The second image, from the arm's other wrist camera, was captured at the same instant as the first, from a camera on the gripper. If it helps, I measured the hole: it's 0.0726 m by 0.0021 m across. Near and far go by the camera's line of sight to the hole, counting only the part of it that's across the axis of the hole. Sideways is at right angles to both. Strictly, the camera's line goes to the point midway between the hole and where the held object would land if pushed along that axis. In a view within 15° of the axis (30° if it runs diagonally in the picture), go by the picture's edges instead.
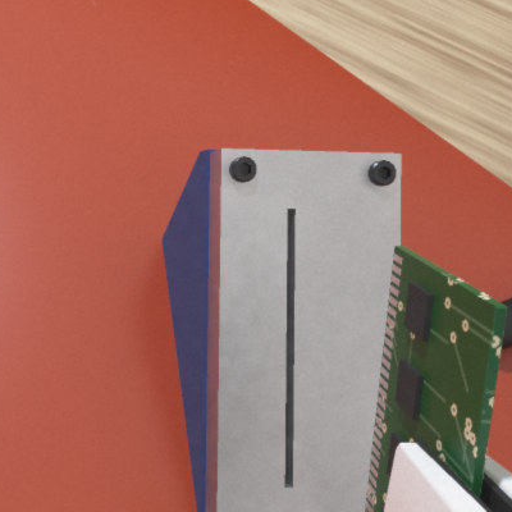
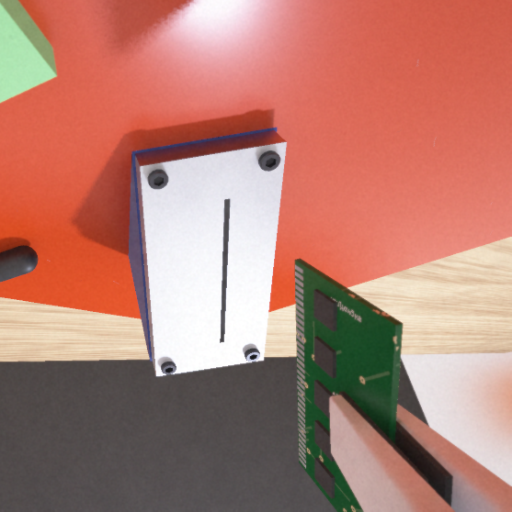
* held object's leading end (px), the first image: [378, 426]
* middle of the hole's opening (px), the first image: [290, 347]
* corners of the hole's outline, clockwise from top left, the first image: [287, 212], [295, 212], [293, 483], [285, 483]
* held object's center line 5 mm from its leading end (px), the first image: [388, 439]
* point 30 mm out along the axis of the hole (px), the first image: [346, 367]
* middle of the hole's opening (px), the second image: [224, 278]
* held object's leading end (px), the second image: [298, 369]
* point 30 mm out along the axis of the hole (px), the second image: [253, 334]
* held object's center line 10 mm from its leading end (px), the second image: [320, 390]
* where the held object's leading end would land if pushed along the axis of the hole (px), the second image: [237, 261]
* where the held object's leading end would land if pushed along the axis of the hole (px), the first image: [272, 376]
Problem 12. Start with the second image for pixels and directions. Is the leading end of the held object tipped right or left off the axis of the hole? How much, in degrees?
left, 12°
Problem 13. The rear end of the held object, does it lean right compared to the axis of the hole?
yes
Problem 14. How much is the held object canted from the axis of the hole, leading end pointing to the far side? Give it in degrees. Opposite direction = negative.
+10
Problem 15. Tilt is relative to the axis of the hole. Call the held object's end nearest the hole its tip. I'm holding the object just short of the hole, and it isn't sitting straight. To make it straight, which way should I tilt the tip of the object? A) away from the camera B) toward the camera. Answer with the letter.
B
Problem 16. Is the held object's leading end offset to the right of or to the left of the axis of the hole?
right
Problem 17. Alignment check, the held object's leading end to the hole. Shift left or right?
left
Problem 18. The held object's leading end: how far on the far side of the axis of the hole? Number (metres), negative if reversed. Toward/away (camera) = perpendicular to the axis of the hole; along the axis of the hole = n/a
-0.0053
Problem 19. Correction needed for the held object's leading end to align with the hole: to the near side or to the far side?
far side
